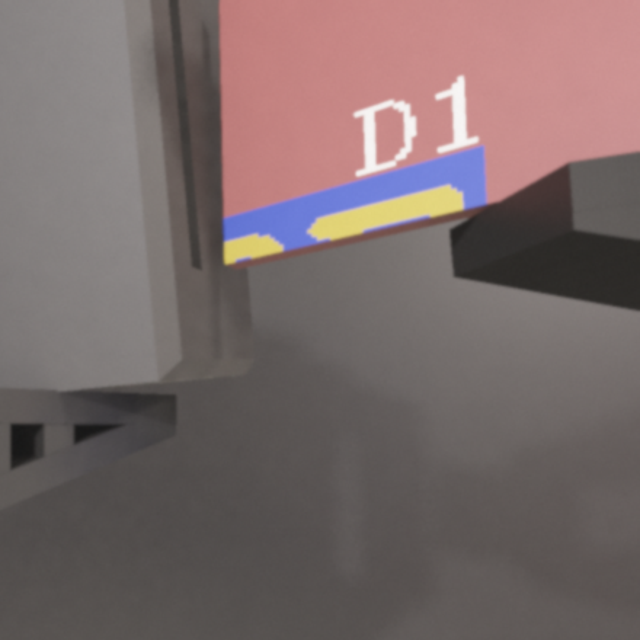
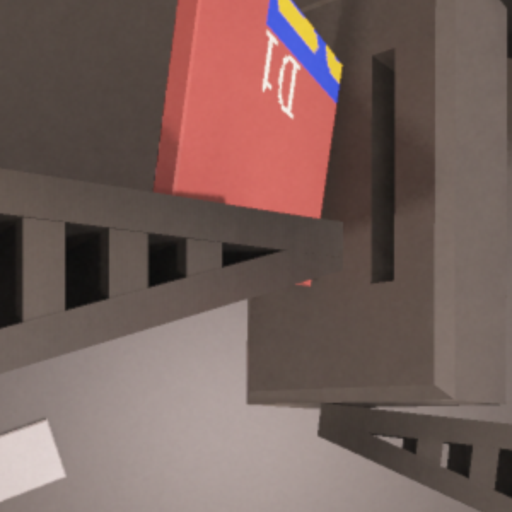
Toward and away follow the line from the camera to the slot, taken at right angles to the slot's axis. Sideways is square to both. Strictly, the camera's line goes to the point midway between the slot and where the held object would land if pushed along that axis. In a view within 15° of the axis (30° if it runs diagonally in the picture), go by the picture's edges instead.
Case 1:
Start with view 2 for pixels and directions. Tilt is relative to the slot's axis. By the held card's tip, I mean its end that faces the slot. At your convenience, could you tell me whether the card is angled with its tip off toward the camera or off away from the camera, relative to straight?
Away

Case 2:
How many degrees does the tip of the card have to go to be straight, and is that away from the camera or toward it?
11°, toward the camera

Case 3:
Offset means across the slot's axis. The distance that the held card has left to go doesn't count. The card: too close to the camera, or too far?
Too far

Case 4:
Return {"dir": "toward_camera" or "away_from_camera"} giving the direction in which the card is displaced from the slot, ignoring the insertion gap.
{"dir": "away_from_camera"}

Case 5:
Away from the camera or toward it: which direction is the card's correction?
Toward the camera.

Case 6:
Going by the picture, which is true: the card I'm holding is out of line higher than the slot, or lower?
lower

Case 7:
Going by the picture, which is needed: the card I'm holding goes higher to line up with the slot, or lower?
higher

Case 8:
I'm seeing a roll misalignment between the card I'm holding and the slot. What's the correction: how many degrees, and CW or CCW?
9° CCW

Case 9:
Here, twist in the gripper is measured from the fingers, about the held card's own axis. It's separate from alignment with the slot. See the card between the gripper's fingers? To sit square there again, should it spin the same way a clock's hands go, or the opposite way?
It should spin the opposite way to a clock's hands, by 8°.

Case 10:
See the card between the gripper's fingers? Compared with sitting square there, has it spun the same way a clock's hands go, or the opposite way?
It has spun the same way as a clock's hands, by 8°.

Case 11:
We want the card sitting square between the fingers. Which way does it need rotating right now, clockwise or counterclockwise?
It needs rotating counterclockwise, by 8°.

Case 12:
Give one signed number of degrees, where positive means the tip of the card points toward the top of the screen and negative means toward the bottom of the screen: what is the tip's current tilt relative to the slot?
-6

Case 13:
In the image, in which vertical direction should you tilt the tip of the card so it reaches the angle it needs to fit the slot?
Up
